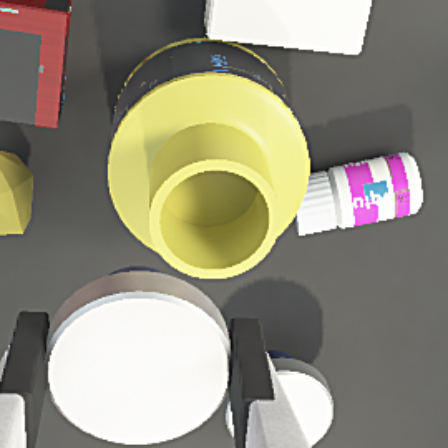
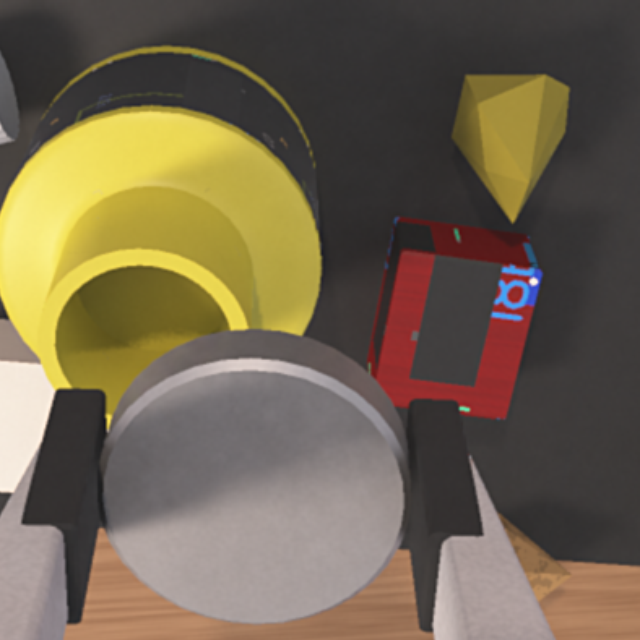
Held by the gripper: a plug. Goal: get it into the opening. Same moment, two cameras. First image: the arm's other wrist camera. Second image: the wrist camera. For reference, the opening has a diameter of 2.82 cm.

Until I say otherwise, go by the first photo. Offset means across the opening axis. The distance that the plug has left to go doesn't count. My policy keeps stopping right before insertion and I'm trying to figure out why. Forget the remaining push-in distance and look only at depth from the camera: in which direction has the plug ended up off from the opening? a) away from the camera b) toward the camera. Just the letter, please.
a

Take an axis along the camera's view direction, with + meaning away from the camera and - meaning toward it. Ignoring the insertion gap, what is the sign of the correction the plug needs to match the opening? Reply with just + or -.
-

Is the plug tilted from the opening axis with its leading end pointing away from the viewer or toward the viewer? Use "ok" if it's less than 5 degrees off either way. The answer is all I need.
ok

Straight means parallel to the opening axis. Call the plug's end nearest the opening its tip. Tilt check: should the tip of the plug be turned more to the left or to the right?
right

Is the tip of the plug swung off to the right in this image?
No.

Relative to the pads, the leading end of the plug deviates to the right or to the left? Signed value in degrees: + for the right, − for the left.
-2
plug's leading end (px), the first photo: (137, 306)
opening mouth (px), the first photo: (214, 221)
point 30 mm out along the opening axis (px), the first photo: (222, 279)
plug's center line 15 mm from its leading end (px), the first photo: (138, 343)
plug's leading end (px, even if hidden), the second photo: (263, 398)
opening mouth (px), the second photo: (144, 346)
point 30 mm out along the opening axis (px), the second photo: (126, 444)
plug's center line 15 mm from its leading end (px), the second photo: (258, 454)
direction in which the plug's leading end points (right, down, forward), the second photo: [0.00, -0.48, 0.88]
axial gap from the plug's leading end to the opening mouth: 29.7 mm
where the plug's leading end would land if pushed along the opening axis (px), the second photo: (265, 305)
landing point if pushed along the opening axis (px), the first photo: (139, 246)

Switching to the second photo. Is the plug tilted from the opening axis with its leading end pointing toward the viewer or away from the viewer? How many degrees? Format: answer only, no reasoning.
0 degrees
